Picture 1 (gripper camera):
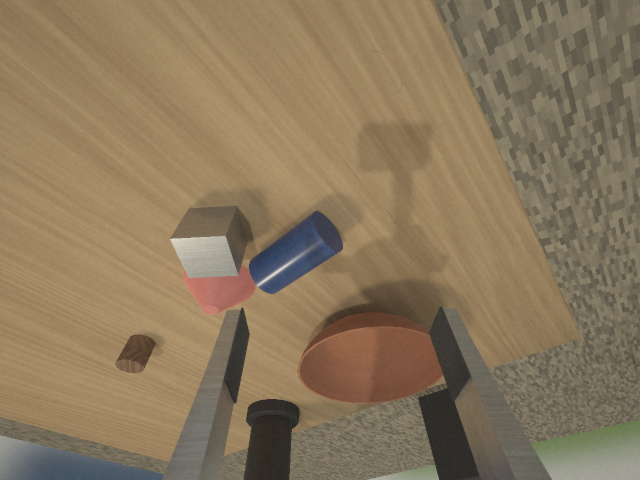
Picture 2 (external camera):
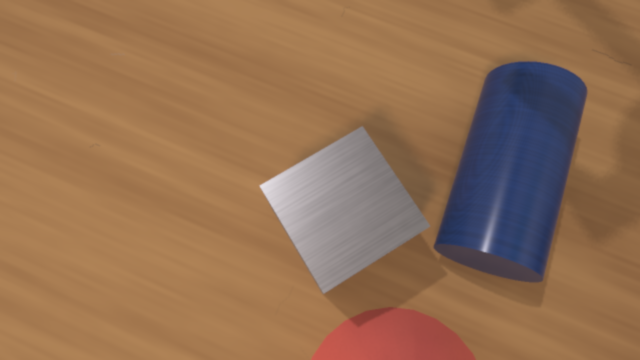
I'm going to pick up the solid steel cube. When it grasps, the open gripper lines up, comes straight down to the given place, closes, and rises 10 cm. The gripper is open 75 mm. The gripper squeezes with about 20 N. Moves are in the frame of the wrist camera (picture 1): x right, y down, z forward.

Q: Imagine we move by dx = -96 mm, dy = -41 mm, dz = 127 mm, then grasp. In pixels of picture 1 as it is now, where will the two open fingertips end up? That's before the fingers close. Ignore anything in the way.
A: (169, 229) and (260, 229)

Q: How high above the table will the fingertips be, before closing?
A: 20 mm

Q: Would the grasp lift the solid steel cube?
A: Yes

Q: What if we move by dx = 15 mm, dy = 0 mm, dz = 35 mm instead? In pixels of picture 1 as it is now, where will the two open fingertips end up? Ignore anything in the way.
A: (292, 302) and (436, 301)

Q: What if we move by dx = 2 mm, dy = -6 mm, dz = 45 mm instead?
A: (270, 287) and (405, 286)

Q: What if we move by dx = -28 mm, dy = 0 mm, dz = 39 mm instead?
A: (211, 301) and (352, 300)

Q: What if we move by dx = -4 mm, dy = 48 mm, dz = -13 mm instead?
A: (228, 466) and (437, 463)

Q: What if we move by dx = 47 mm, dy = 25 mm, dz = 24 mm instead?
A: (358, 360) and (512, 358)

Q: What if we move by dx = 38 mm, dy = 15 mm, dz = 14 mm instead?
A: (340, 346) and (506, 344)

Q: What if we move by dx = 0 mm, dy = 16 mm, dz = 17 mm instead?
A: (256, 346) and (419, 345)

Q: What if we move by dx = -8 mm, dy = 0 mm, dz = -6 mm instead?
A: (221, 325) and (418, 324)
